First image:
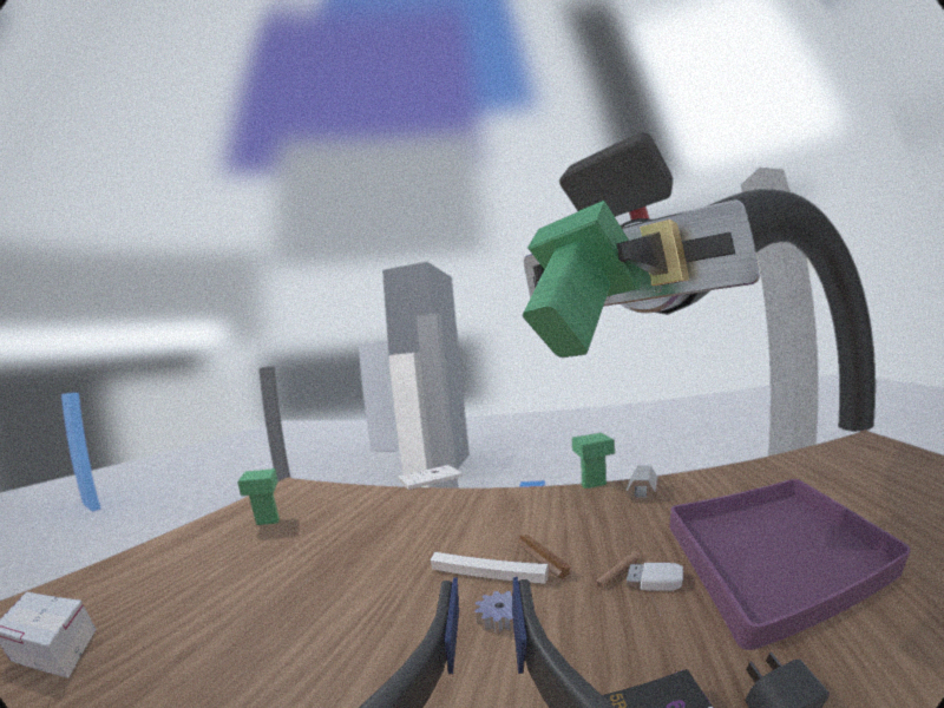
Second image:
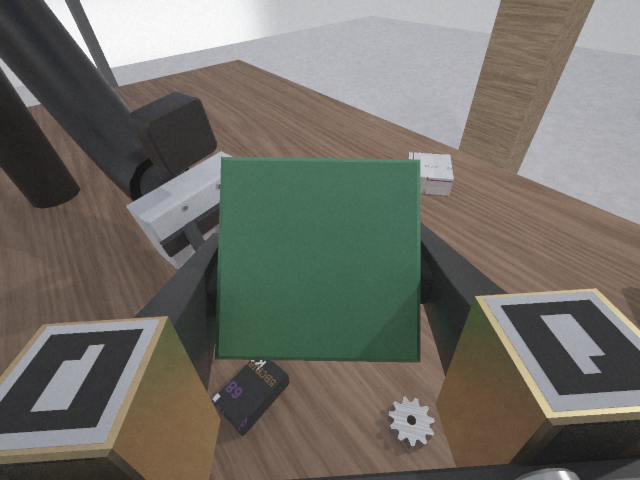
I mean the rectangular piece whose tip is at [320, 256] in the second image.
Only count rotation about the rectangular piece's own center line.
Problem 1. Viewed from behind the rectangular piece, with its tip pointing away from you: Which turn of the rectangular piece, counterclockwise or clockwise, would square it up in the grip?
Counterclockwise
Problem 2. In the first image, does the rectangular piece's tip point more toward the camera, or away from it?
Toward
